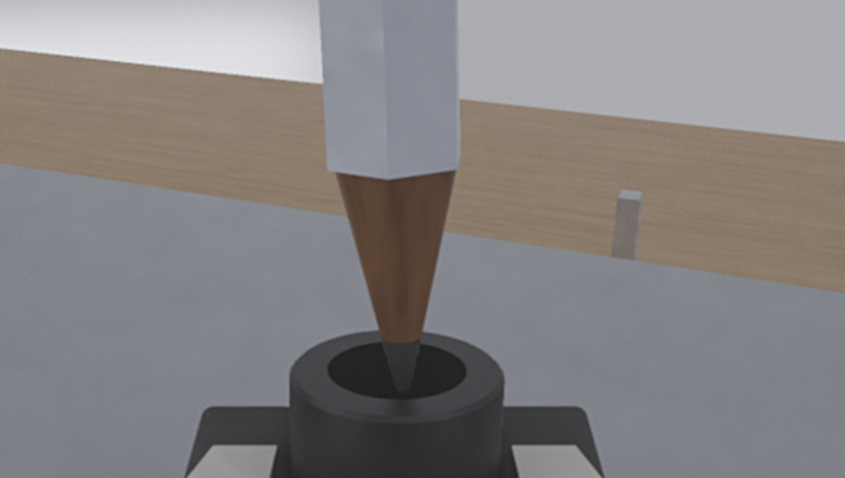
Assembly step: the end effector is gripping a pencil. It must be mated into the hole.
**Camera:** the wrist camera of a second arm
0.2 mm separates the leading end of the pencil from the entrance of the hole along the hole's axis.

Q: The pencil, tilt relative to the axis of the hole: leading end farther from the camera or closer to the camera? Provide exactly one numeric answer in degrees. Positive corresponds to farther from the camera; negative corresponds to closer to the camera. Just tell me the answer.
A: 0
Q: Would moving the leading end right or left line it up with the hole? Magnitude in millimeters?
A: left, 0.5 mm
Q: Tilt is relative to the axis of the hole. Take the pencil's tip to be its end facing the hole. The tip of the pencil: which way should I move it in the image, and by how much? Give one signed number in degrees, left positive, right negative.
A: 3°
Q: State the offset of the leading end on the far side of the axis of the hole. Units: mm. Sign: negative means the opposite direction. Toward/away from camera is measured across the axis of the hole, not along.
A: -4.1
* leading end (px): (403, 388)
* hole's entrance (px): (397, 368)
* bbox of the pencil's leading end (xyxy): [396, 385, 409, 391]
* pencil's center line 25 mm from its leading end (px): (392, 64)
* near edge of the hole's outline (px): (396, 399)
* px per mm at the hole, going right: 12.3
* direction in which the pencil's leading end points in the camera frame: [0.03, 0.96, 0.29]
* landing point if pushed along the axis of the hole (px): (403, 390)
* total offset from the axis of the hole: 4.1 mm
